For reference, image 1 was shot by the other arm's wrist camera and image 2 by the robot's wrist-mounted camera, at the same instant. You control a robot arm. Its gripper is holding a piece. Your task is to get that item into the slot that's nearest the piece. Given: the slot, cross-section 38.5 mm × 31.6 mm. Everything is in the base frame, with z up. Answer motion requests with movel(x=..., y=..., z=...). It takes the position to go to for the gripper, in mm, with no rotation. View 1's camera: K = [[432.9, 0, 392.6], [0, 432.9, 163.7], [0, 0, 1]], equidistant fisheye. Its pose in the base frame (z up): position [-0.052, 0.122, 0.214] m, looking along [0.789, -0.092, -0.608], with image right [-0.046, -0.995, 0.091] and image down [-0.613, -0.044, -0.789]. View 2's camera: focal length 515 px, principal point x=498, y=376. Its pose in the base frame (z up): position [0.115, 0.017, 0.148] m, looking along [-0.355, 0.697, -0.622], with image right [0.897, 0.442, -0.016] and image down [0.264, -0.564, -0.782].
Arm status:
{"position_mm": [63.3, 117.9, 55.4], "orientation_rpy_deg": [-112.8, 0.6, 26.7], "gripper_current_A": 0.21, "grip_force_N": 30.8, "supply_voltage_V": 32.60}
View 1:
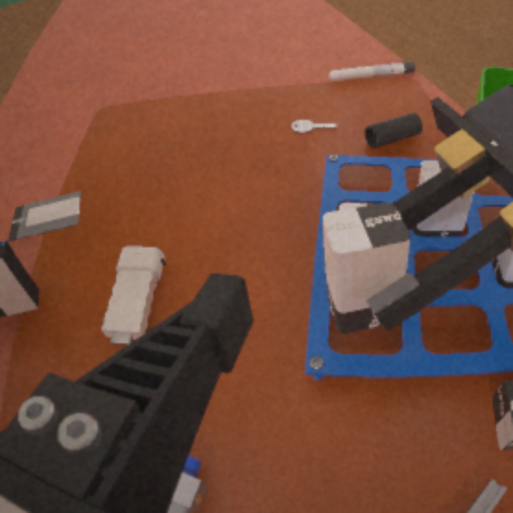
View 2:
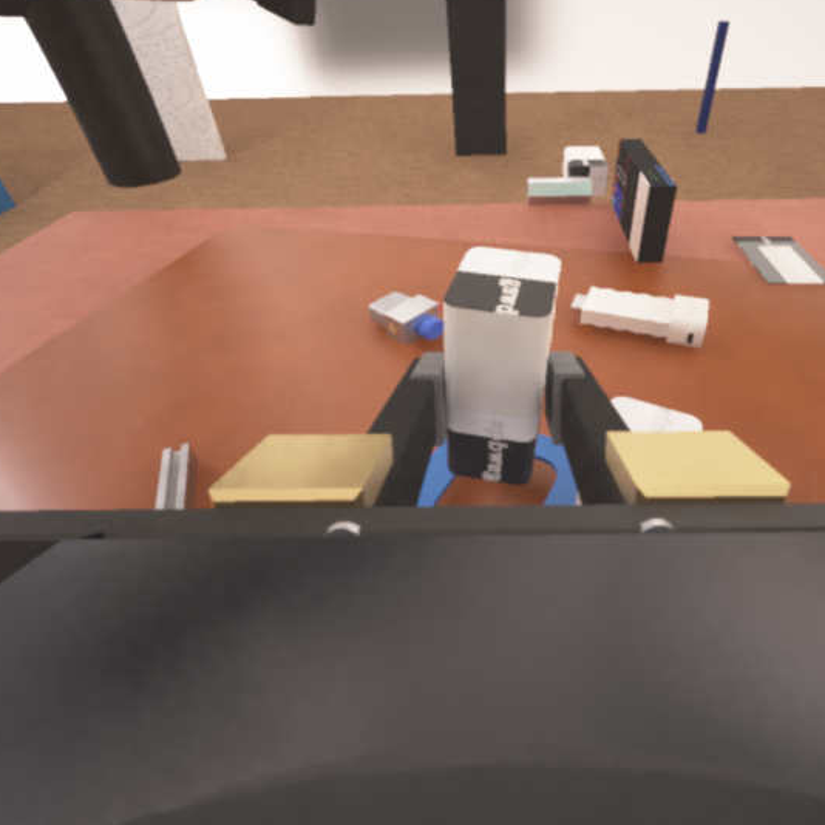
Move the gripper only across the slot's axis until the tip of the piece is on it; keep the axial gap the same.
movel(x=64.0, y=116.2, z=55.4)
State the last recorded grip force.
30.8 N
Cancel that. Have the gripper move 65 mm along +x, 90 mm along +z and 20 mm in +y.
movel(x=128.3, y=137.9, z=145.4)
